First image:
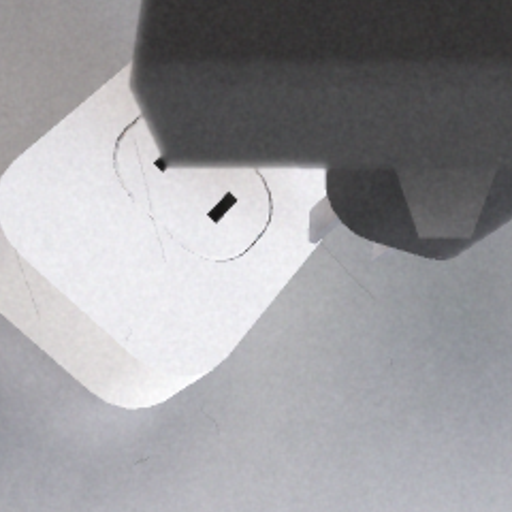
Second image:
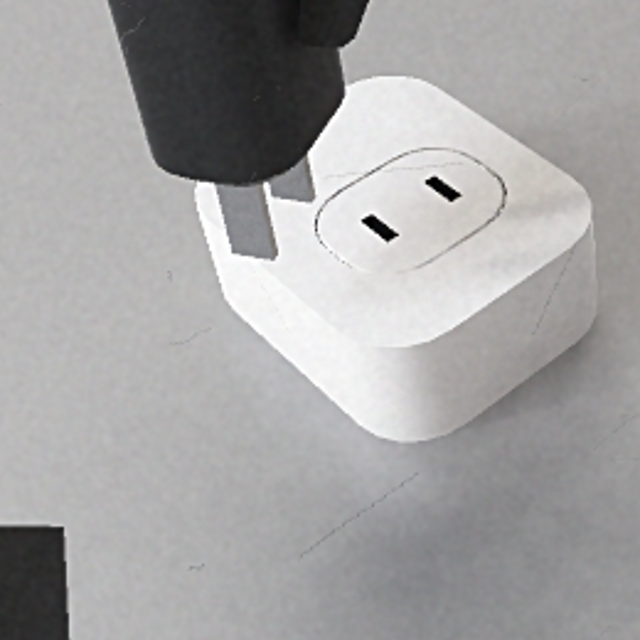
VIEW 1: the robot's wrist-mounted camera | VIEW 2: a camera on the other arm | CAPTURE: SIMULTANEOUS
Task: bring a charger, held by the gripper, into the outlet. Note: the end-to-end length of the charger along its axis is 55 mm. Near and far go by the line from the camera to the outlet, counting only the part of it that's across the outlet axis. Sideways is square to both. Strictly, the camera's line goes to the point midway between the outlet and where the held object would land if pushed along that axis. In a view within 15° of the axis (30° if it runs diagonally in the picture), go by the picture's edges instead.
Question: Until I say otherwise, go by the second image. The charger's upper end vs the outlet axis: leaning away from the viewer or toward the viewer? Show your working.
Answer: Tip at [275, 226]
30 mm back along its center line: [235, 50]
If it were straight, that would be at [230, 56]
The difference has a component of 5.4 px away from the viewer
At about 4.42 px/mm, that's 5.4 / 4.42 = 1.2 mm
Its upper end leans asin(1.2 / 30) = 2° that way, so its tip points toward the viewer
Answer: Away

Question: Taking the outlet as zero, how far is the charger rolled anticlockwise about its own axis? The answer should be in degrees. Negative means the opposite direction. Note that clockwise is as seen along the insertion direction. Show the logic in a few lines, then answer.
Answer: Across its tip, its midline runs from [255, 223] to [296, 230]
Matched to the outlet, that would run from [263, 216] to [288, 237]
So it's rolled about 31° anticlockwise
Answer: 31

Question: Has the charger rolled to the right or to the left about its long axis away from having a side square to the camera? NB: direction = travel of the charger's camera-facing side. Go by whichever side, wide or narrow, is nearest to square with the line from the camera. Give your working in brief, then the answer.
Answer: Across its tip, its midline runs from [255, 223] to [296, 230]
Square to the camera, that would run from [253, 231] to [298, 222]
So it's rolled about 33° to the left
Answer: Left

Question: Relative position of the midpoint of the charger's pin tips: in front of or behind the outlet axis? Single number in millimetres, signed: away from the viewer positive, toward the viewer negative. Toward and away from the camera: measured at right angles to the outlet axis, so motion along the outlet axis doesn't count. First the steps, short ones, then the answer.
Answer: The second image: tip at [275, 226], outlet at [411, 208]
The first image: tip at [344, 237], outlet at [196, 182]
Let g be the gap along the axis, d the offset away from the second image's camera, and s the offset to the right in the second image
s ≈ -20.1 mm
In the second image it looks 0.7 mm out along the axis: 0.75 g + 0.66 d + 0.04 s = 0.7
In the first image it looks 11.2 mm out along the axis: 0.59 g - 0.72 d + 0.38 s = 11.2
Solving: g = 14.5 mm, d = -14.2 mm
Answer: -14.2

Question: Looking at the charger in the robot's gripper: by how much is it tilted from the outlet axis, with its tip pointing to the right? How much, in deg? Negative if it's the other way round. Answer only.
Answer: -1
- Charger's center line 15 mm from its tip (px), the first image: [388, 201]
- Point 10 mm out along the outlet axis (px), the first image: [220, 157]
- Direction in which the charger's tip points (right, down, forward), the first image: [-0.53, 0.31, 0.79]
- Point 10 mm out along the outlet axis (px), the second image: [403, 160]
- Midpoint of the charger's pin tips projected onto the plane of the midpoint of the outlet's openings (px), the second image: [294, 298]
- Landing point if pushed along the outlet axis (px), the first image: [303, 266]
